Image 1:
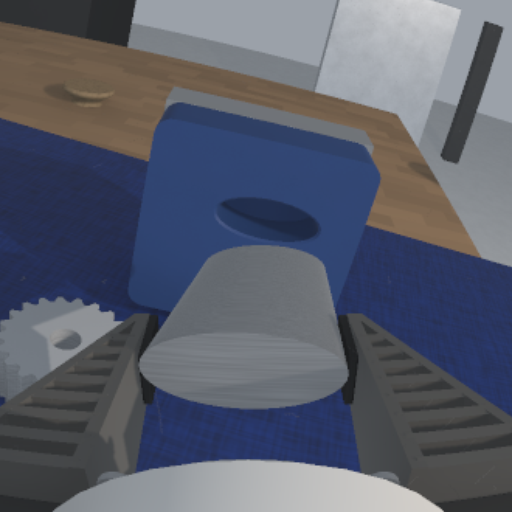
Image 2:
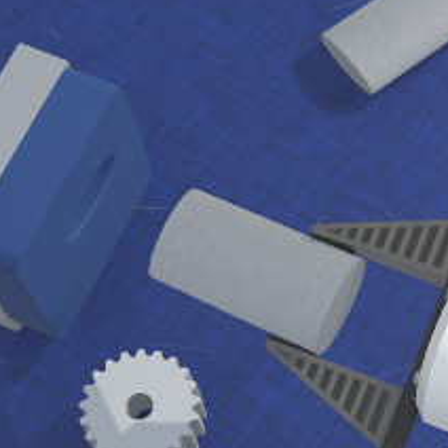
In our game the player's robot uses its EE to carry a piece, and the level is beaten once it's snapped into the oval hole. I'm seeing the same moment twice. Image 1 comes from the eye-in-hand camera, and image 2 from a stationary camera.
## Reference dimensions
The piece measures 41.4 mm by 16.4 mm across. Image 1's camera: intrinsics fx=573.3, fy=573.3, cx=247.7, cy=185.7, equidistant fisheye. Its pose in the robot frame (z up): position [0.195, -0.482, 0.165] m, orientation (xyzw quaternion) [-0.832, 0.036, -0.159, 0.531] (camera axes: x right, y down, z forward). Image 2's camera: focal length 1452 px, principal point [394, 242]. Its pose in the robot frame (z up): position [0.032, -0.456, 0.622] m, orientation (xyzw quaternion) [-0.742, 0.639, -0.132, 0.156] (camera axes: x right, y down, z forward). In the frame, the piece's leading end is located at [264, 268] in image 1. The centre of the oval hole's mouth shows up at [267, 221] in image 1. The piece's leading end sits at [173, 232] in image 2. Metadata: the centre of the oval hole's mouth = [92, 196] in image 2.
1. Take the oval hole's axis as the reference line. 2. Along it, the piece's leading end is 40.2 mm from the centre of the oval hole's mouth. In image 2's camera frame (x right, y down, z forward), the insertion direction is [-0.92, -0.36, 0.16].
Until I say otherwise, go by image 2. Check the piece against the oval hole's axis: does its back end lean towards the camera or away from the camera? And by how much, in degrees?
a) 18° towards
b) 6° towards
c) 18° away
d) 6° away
a
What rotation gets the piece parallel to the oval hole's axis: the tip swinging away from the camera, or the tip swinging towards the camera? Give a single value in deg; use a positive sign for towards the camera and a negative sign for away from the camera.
+18
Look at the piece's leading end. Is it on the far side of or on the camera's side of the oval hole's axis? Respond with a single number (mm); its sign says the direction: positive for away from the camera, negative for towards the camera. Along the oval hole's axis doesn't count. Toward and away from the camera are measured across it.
-2
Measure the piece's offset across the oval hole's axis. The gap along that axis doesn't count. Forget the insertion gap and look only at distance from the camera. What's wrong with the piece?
Too close to the camera.
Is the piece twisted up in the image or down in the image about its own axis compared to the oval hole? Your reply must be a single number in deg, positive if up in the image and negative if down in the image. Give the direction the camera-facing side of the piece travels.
-13
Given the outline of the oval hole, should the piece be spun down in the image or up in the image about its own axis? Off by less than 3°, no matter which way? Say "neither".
Up
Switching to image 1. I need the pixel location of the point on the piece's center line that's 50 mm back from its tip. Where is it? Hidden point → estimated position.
[254, 314]
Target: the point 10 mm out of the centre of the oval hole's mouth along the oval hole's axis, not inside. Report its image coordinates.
[268, 233]
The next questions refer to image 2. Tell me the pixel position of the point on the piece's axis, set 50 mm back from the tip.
[267, 274]
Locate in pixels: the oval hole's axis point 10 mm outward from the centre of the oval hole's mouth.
[112, 204]
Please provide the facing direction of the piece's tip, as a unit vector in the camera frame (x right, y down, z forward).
[-0.82, -0.34, 0.46]
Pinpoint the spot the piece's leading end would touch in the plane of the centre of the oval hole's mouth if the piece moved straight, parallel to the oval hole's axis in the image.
[88, 198]
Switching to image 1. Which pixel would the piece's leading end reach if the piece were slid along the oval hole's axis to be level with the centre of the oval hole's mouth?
[263, 216]
